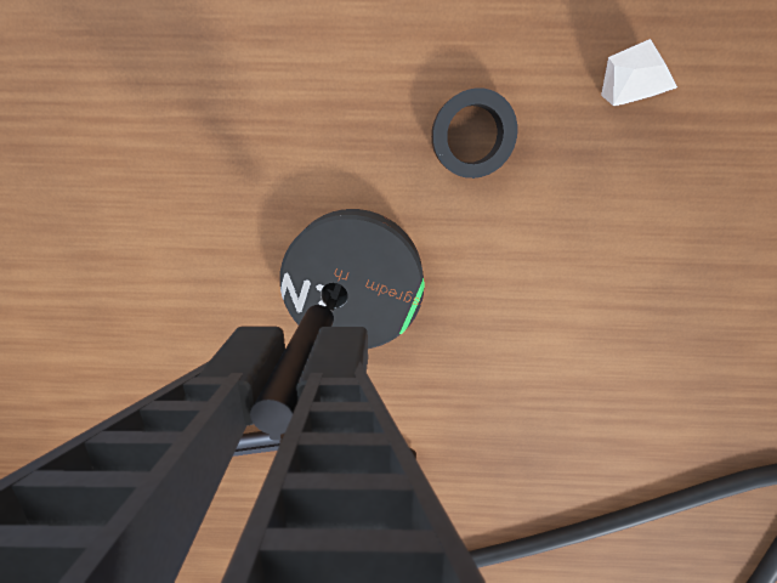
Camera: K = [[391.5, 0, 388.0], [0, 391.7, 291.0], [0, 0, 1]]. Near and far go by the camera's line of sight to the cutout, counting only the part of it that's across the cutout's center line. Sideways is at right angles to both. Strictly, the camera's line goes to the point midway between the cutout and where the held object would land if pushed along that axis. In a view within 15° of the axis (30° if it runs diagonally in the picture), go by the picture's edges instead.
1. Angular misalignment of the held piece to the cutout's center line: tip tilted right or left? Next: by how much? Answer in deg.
1° right
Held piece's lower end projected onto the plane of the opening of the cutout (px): [330, 292]
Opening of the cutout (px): [334, 295]
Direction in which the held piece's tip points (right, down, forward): [0.05, -0.39, 0.92]
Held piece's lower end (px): [319, 317]
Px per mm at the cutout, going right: 3.2
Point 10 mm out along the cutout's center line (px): [328, 309]
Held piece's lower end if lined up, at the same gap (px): [323, 321]

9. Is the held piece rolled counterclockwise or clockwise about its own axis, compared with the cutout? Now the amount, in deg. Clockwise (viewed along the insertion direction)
21° counterclockwise

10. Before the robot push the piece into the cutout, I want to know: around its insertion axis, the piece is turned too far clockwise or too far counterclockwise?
Too far counterclockwise

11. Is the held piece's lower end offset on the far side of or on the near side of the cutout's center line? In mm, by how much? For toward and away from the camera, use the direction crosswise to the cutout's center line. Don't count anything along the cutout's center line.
0 mm
